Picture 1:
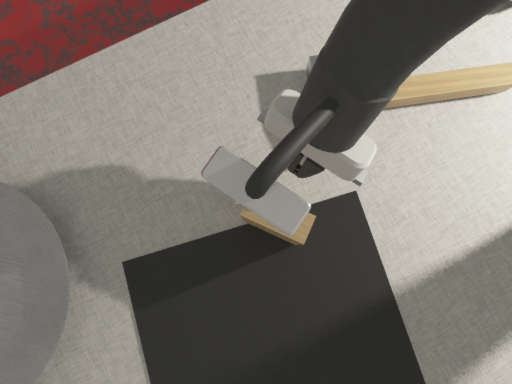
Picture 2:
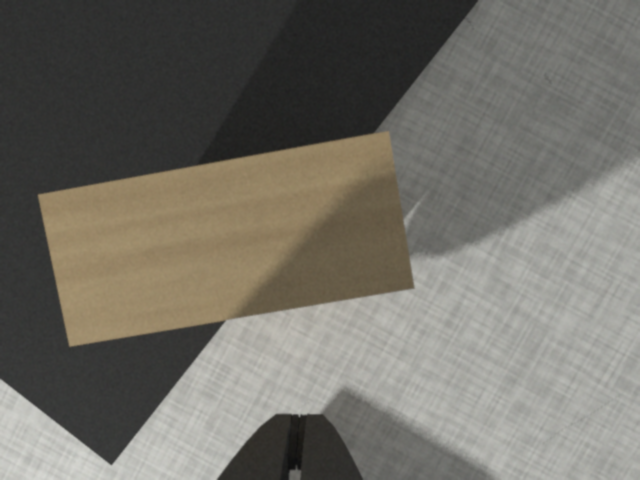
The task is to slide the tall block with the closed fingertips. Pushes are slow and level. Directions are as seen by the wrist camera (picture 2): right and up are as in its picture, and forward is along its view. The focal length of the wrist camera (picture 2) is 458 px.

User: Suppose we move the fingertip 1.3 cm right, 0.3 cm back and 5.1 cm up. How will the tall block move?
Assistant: It slides, and turns counterclockwise by about 20° (seen from above).

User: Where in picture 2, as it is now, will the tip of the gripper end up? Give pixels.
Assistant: (345, 241)

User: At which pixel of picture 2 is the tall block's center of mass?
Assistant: (257, 232)

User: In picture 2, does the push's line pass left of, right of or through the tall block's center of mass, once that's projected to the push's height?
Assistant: Right of it
